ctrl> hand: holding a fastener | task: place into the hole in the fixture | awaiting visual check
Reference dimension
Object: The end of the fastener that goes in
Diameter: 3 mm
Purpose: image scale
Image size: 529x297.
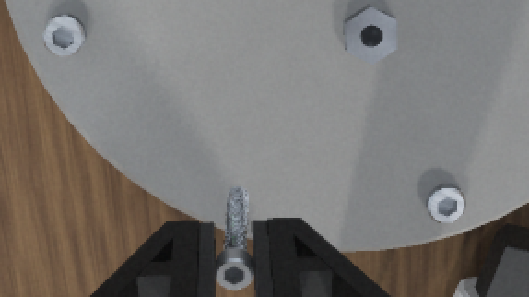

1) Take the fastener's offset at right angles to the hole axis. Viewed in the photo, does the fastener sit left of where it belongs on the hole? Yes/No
Yes

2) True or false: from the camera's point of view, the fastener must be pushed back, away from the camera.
False

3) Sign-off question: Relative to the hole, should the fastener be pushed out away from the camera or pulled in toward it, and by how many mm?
In toward the camera, 12.9 mm

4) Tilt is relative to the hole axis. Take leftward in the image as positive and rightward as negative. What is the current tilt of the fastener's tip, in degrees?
-2.1°

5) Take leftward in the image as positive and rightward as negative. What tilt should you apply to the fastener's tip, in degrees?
2.1°

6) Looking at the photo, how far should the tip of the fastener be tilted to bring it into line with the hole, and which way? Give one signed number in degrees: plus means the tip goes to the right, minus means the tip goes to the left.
-2.1°

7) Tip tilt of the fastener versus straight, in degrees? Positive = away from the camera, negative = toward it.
-3.0°
